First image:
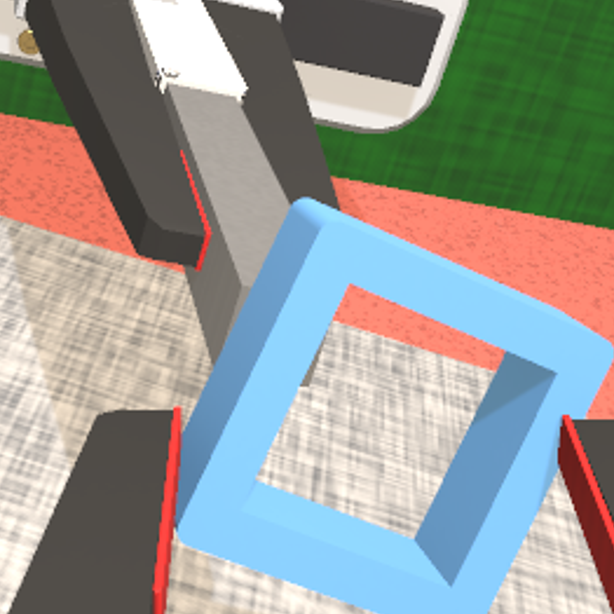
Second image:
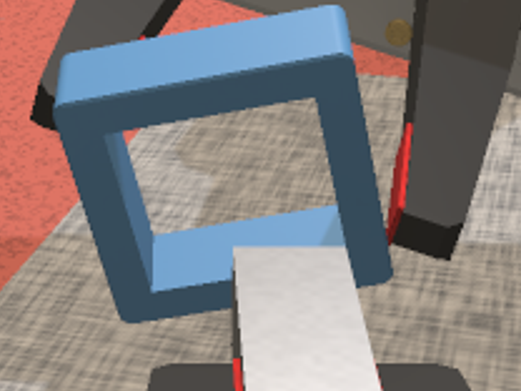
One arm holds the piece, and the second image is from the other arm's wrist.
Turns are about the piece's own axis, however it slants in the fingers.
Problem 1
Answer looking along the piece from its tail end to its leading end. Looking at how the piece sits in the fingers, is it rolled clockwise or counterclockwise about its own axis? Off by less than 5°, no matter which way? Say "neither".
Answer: Clockwise
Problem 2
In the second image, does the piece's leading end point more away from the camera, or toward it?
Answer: Toward
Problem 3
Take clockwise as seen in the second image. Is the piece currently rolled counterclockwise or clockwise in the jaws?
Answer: Counterclockwise
